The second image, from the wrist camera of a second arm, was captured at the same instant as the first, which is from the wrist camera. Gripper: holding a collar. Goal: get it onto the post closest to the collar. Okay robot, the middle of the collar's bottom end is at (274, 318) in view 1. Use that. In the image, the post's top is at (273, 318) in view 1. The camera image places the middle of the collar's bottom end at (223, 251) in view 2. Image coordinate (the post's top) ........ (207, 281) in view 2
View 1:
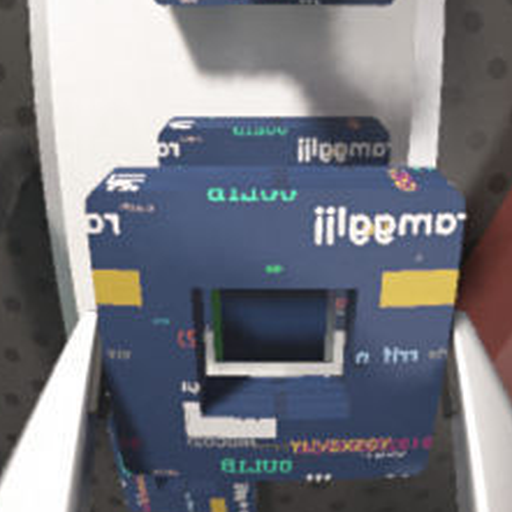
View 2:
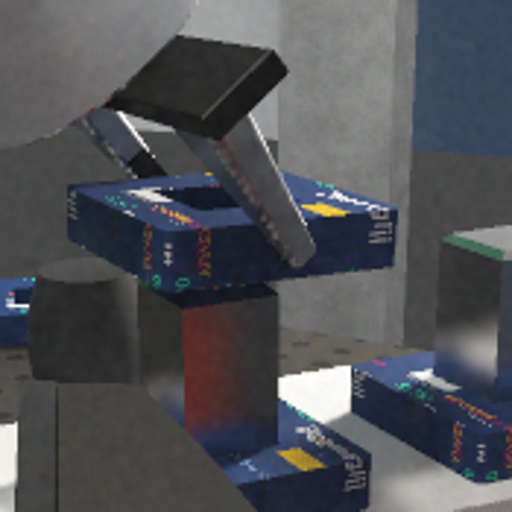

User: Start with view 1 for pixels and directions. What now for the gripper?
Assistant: Shift the collar 4.2 mm to the far side. Then slide it straight on.
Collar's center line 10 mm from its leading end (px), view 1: (274, 347)
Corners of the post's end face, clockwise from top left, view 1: (218, 271), (328, 271), (324, 360), (222, 360)
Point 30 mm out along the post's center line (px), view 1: (273, 418)
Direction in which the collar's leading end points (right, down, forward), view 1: [0.00, -0.24, 0.97]
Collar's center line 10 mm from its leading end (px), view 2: (224, 210)
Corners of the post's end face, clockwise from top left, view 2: (148, 276), (225, 265), (268, 285), (187, 297)
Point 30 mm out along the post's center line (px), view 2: (206, 156)
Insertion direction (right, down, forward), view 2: [0.04, 0.95, 0.30]
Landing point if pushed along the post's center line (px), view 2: (223, 278)
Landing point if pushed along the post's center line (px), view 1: (274, 300)
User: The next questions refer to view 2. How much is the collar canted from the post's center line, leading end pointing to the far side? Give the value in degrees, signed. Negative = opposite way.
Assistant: -1
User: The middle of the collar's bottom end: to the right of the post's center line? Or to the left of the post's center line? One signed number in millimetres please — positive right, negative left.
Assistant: 3.8
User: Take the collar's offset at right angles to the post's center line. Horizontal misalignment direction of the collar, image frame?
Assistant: right
